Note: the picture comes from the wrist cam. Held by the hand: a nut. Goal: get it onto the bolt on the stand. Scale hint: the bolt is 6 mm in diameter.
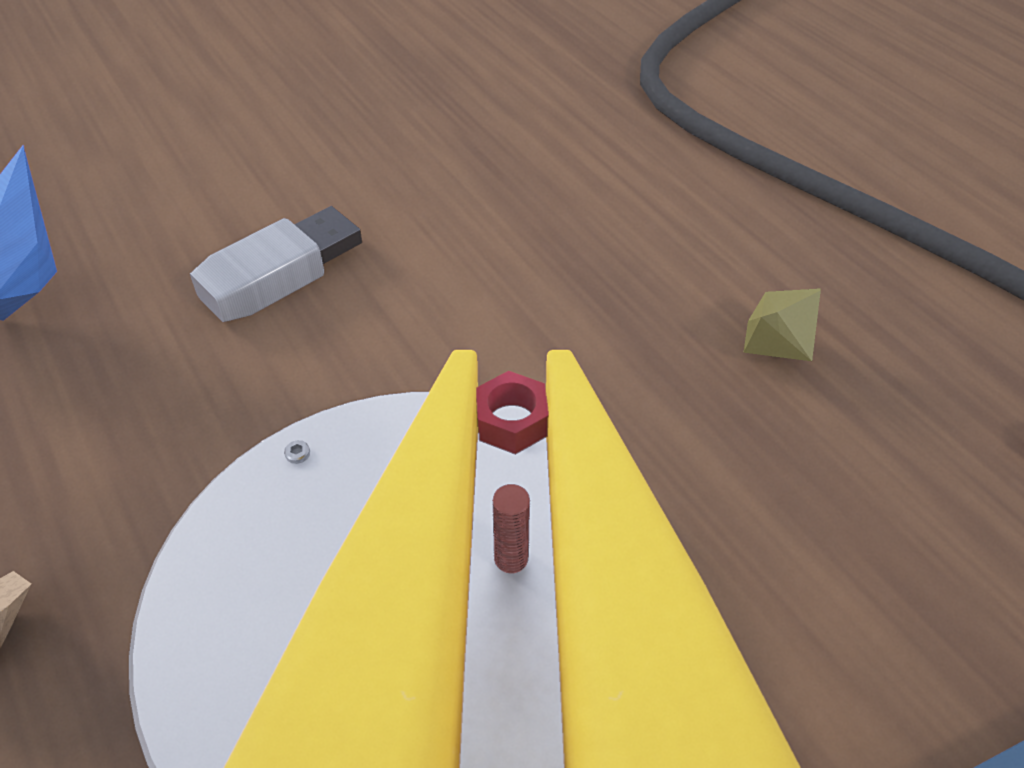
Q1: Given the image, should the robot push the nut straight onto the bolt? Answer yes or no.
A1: Yes. It's lined up and straight, so guide it straight on.
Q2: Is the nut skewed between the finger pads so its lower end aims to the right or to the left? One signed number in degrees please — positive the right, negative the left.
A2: 0
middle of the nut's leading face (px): (511, 424)
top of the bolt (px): (511, 498)
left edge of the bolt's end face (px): (492, 498)
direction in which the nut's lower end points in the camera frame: [0.00, 0.65, 0.76]
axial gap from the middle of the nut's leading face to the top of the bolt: 18 mm
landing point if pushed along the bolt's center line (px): (511, 498)
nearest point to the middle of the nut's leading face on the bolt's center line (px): (511, 424)
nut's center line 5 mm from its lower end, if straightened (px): (511, 401)
